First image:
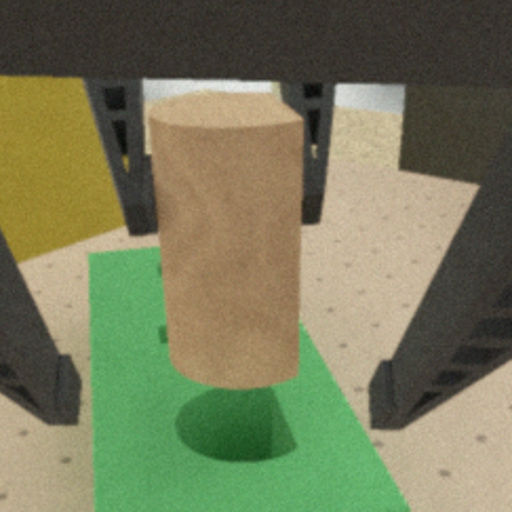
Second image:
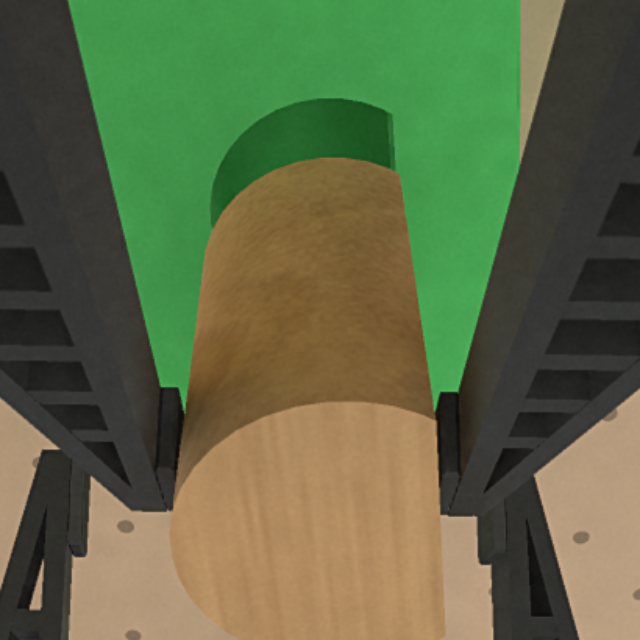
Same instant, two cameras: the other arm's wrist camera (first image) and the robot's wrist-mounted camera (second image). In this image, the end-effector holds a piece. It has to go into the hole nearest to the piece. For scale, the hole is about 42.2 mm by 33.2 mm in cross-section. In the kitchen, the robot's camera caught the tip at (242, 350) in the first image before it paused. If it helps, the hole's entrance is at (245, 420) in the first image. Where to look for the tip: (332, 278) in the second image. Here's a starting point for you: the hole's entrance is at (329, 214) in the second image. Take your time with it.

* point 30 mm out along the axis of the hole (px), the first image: (242, 331)
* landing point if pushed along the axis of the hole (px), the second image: (329, 212)
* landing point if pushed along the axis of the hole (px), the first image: (244, 419)
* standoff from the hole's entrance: 23.8 mm
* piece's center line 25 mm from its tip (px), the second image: (335, 363)
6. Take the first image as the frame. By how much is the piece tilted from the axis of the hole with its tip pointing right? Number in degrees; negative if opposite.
0
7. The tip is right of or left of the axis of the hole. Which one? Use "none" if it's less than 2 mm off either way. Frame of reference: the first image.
none
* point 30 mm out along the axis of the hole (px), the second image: (332, 299)
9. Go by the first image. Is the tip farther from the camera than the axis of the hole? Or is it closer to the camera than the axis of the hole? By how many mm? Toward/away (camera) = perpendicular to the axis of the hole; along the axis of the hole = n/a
0.2 mm farther
